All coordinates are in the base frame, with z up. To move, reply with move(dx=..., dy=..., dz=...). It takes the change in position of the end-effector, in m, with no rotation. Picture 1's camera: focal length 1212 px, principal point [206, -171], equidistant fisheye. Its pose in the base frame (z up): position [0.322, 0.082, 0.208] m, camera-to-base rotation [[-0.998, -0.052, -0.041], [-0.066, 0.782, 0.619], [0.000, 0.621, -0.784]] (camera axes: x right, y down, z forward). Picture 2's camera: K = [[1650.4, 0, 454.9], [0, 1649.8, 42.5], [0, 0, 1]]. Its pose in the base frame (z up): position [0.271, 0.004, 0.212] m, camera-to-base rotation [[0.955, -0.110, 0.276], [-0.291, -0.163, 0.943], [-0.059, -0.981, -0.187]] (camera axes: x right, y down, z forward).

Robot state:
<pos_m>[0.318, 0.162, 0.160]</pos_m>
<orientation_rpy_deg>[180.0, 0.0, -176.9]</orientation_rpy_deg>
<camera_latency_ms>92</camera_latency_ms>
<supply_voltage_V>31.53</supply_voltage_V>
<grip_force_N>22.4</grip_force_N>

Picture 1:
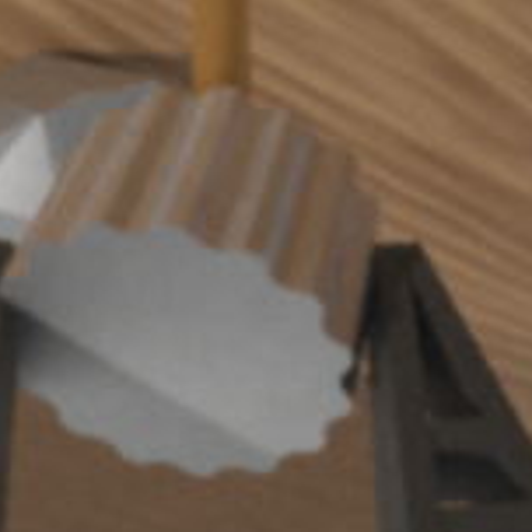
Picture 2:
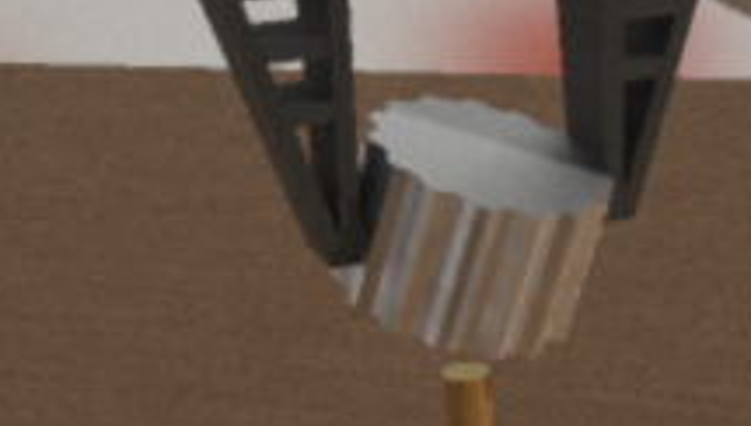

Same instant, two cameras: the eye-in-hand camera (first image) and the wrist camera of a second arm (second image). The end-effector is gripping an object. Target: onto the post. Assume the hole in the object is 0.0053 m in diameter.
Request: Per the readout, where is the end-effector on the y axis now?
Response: 0.162
